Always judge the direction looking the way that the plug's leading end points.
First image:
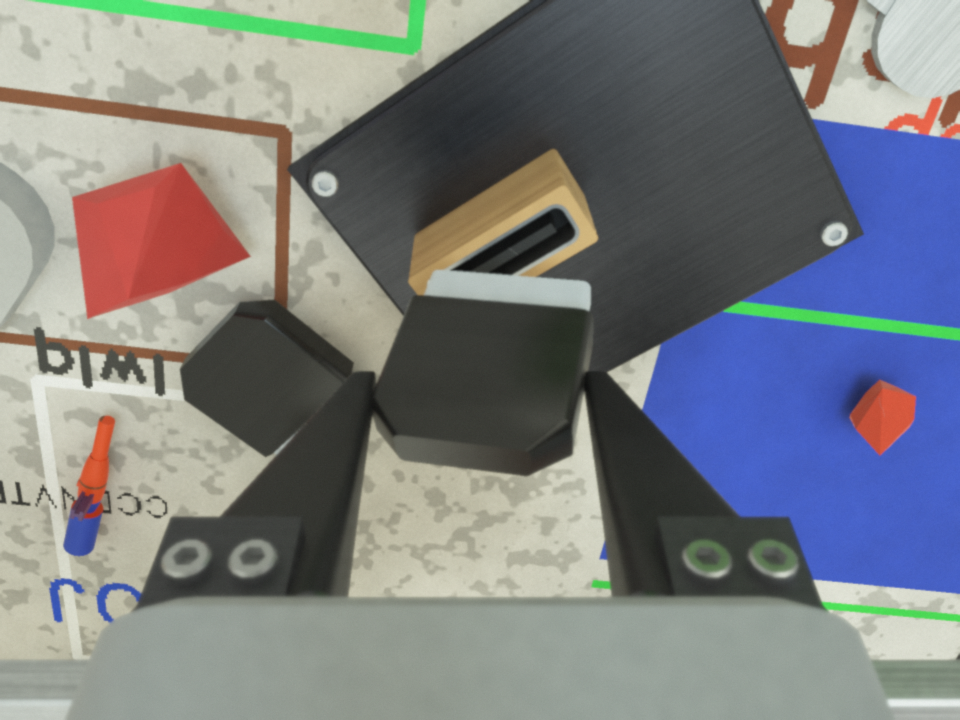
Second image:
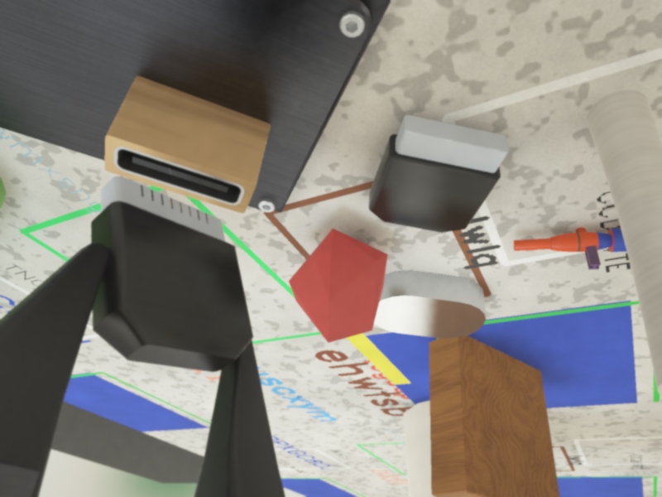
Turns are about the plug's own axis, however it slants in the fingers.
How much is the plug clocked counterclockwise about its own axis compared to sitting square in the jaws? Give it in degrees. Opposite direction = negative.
+5

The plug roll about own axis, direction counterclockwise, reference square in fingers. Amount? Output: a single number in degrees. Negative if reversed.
+5
